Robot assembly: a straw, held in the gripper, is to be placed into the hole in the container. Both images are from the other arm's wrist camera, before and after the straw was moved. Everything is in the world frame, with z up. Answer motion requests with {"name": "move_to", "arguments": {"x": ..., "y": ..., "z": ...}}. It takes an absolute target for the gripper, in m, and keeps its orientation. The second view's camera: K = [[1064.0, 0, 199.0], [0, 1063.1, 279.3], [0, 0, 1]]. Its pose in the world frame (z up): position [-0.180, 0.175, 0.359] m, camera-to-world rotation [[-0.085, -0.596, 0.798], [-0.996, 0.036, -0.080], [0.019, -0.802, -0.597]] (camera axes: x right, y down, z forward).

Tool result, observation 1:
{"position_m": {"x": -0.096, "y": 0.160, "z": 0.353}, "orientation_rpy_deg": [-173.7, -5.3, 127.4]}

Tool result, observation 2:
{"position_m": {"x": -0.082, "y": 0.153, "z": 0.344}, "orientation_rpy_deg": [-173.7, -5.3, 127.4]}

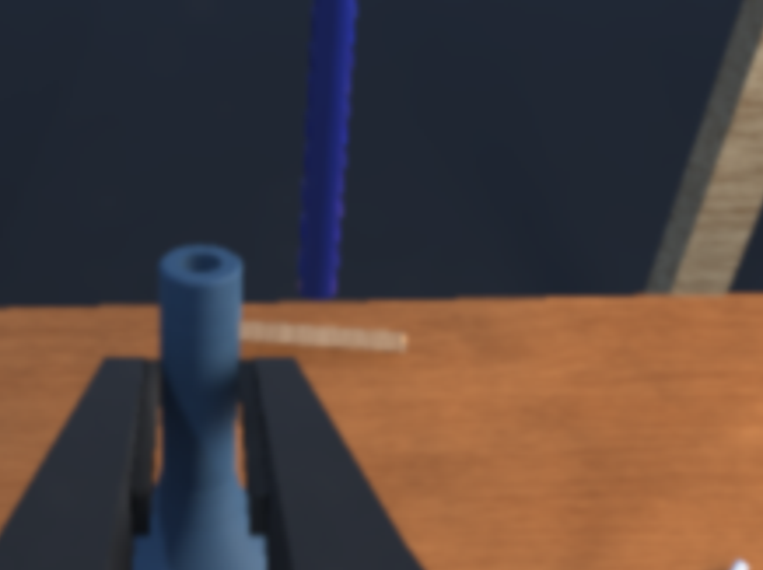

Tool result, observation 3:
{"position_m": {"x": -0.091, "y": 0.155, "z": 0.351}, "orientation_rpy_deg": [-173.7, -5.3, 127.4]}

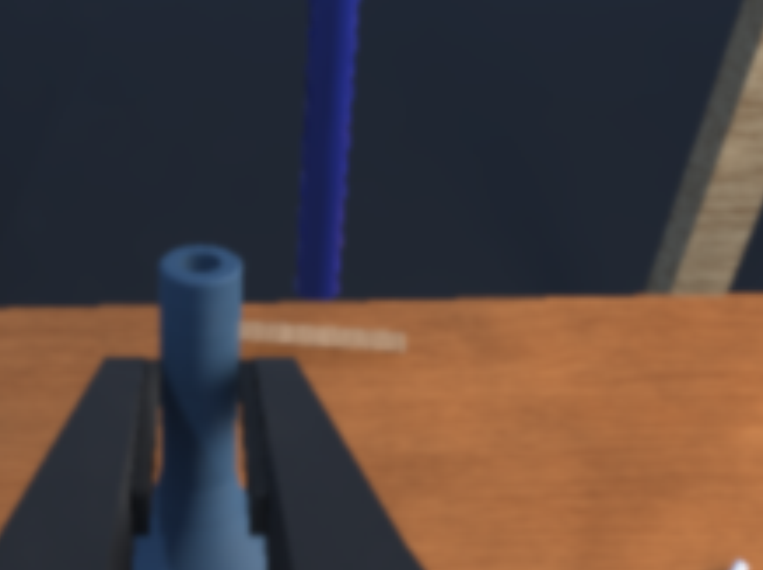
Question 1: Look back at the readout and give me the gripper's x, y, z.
{"x": -0.091, "y": 0.155, "z": 0.351}
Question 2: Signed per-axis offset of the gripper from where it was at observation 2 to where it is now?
{"x": -0.009, "y": 0.002, "z": 0.007}
